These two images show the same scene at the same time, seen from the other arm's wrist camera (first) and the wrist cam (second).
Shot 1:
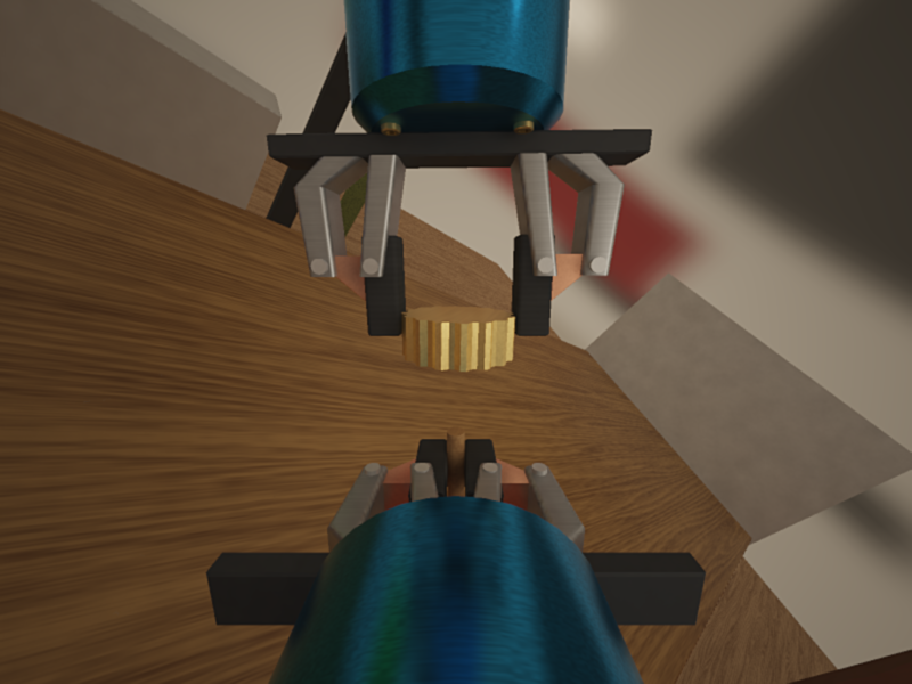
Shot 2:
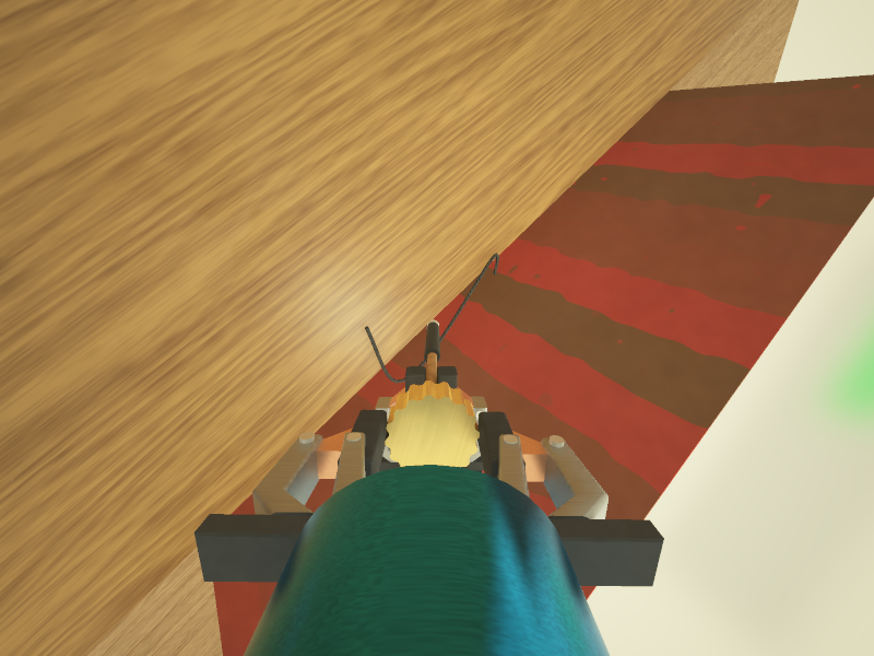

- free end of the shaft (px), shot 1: (455, 431)
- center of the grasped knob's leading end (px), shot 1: (457, 354)
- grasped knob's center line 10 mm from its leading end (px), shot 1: (458, 323)
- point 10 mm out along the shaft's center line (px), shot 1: (455, 404)
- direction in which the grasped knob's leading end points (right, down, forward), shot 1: [-0.02, 0.97, 0.24]
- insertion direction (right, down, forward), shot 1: [0.01, 0.97, 0.24]
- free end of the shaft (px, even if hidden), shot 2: (431, 393)
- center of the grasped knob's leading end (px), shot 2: (432, 420)
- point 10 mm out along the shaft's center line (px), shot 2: (430, 403)
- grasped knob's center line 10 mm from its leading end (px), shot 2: (432, 433)
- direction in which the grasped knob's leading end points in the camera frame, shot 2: [-0.03, -0.24, 0.97]
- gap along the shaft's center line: 0.027 m
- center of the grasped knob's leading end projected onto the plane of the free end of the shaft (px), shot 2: (432, 391)
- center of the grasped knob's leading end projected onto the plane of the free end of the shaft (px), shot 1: (458, 429)

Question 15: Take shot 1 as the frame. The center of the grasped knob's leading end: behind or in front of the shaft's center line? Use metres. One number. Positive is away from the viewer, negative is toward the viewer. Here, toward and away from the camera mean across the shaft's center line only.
+0.001

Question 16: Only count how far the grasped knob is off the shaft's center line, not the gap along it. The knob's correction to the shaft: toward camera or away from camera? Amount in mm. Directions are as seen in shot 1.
Toward camera, 1 mm.
